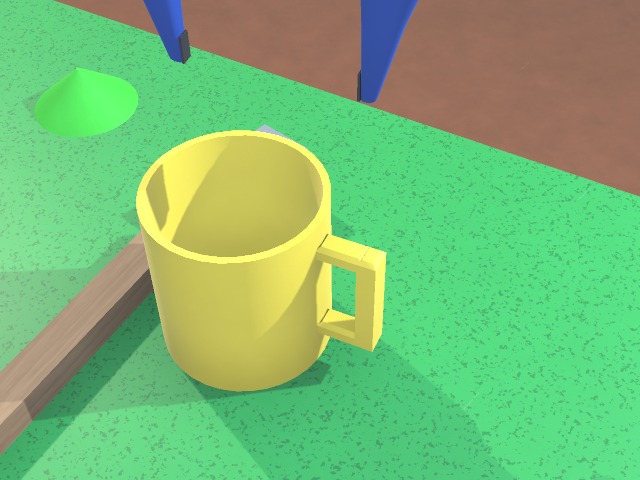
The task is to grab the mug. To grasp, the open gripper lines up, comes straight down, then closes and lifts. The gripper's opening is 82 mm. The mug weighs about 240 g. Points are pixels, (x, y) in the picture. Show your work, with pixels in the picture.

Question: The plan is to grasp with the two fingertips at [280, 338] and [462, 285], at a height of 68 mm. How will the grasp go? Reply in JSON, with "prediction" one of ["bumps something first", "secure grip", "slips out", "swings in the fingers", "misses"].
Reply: Way in: clear.
Between the pads: nothing. They close 11 mm to the side of it.
Answer: {"prediction": "misses"}
